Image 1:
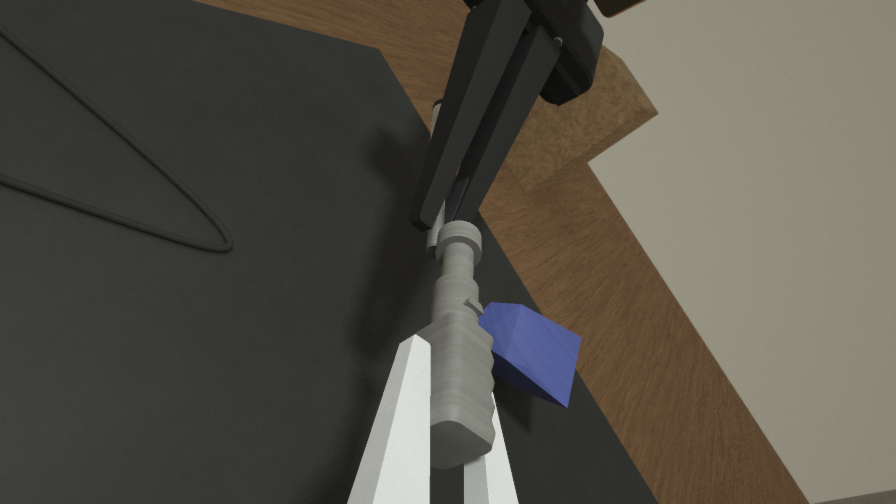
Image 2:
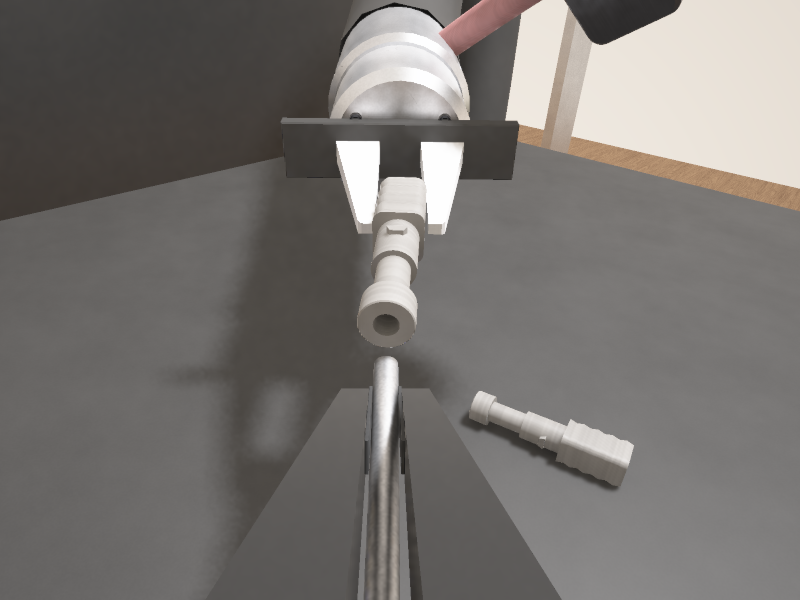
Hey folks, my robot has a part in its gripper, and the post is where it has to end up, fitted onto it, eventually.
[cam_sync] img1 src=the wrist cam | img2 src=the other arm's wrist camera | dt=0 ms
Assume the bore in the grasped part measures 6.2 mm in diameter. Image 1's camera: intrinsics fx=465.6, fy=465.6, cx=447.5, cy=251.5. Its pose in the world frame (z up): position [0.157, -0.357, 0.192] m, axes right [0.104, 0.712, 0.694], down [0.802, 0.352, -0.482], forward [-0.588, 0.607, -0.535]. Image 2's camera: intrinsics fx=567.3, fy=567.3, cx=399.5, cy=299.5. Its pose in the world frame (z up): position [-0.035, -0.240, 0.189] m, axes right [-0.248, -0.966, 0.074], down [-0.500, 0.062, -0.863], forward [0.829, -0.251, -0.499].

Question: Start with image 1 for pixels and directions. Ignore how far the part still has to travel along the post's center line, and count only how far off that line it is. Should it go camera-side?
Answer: No.
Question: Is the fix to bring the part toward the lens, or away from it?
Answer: Away from the lens, 7 mm.
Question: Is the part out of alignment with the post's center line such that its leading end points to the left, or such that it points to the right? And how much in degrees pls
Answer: right, 3 degrees
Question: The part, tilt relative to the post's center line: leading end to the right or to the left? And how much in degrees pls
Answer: right, 3 degrees
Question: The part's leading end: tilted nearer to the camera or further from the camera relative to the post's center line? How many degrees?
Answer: further, 3 degrees
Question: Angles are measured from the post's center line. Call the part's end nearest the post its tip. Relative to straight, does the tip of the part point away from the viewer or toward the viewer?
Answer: away
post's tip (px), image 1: (434, 252)
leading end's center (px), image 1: (459, 238)
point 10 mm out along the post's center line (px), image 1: (433, 274)
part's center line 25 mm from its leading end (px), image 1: (455, 293)
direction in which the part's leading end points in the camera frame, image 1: [0.06, -0.61, 0.79]
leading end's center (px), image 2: (386, 325)
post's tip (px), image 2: (386, 365)
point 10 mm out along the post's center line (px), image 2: (386, 338)
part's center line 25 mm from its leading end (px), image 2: (394, 267)
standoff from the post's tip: 1 mm
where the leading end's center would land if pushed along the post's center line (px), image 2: (386, 328)
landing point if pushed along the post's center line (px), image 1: (459, 235)
